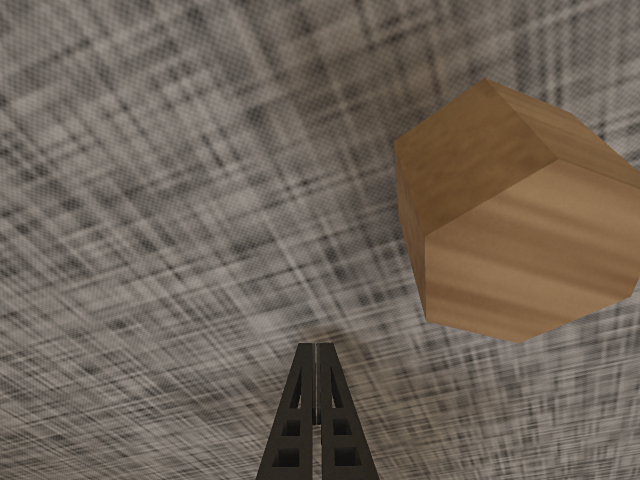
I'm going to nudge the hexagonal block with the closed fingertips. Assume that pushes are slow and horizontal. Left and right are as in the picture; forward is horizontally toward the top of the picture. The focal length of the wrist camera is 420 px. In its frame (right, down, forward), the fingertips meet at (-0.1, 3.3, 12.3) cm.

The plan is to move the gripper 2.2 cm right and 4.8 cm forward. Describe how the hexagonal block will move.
It slides, and turns clockwise by about 10° (seen from above).
